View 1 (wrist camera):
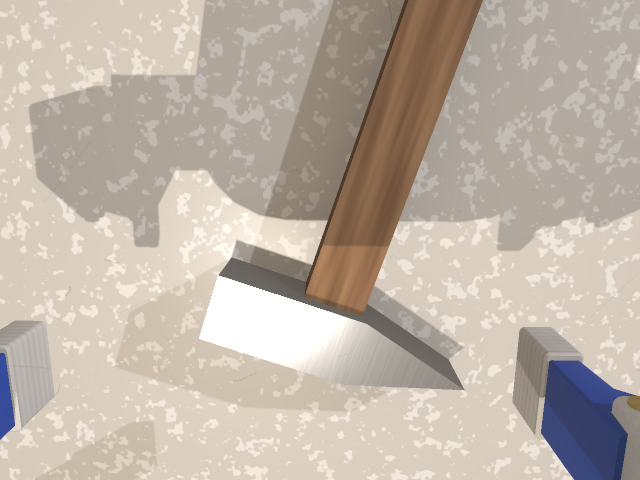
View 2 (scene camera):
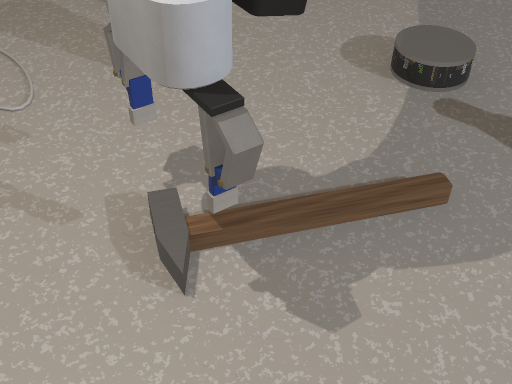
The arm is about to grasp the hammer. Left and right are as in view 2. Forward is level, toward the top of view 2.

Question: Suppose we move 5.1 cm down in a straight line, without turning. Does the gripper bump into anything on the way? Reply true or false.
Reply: false
